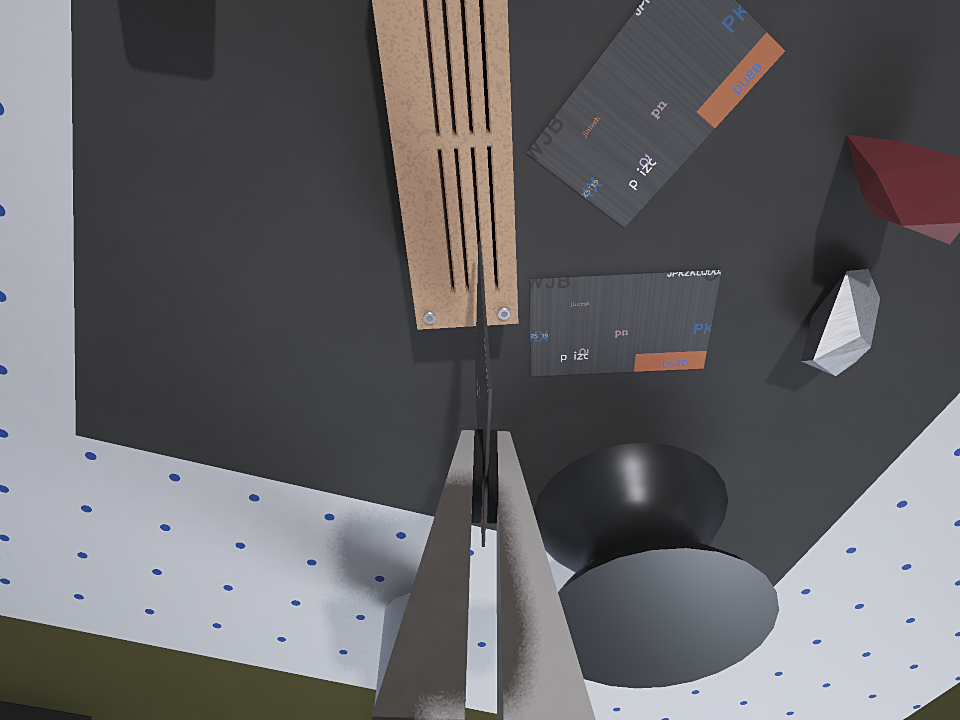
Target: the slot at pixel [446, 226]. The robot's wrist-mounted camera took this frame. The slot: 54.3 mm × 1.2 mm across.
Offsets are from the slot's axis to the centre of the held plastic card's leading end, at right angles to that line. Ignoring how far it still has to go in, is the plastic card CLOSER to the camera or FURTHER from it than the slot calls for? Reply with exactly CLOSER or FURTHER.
FURTHER
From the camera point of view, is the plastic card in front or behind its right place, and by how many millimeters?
Behind, 26.4 mm
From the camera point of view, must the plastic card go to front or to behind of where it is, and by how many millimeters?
To front, 26.4 mm
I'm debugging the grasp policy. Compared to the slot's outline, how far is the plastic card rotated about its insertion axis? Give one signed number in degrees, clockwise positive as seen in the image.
5.1°
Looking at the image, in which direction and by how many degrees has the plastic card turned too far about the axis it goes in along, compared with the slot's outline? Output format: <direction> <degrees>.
clockwise 5.1
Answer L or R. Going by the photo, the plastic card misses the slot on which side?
R
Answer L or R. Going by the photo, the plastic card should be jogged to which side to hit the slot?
L
